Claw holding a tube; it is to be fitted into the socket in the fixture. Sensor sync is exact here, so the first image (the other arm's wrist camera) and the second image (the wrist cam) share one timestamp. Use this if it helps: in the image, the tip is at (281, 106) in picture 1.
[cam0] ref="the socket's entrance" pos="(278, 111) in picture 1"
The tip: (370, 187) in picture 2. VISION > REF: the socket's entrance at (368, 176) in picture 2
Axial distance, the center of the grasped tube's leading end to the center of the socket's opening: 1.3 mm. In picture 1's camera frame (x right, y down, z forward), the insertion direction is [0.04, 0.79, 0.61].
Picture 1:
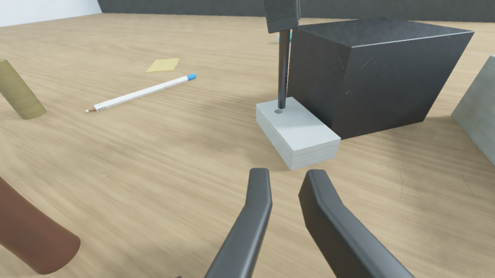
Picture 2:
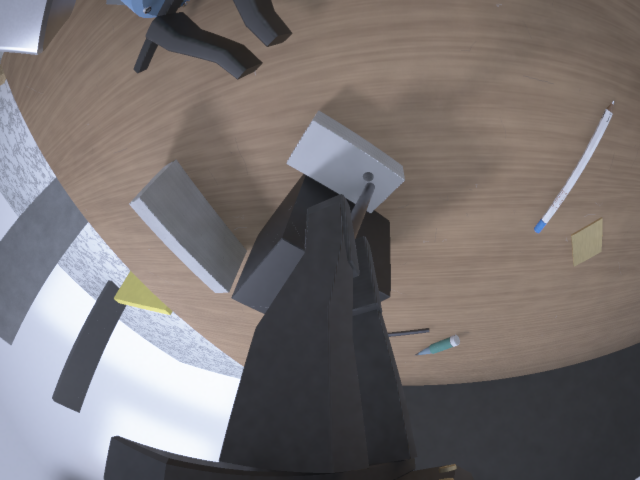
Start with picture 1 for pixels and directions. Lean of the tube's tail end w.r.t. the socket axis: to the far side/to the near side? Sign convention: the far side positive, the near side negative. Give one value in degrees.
-18
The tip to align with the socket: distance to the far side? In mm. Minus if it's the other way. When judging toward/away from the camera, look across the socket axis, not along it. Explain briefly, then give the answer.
Picture 1: tip at (281, 106), socket at (278, 111)
Picture 2: tip at (370, 187), socket at (368, 176)
Let g be the gap along the axis, d the offset away from picture 1's camera, and s the offset to the right in picture 1
s ≈ 2.2 mm
In picture 1 it looks 4.9 mm out along the axis: 0.86 g + 0.5 d = 4.9
In picture 2 it looks 1.5 mm across the axis (right is positive): 0.46 d - 0.89 s = 1.5
Solving: g = 1.3 mm, d = 7.5 mm
Answer: -7.5
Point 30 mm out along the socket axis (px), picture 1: (280, 78)
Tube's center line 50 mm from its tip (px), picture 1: (283, 57)
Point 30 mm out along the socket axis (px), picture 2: (367, 204)
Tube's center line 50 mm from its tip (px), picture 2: (357, 215)
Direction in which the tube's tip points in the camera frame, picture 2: [0.30, -0.48, 0.82]
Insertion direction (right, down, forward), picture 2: [0.17, -0.72, 0.67]
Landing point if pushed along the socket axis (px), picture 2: (370, 186)
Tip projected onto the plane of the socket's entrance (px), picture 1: (281, 107)
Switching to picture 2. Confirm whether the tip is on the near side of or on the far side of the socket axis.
Far side
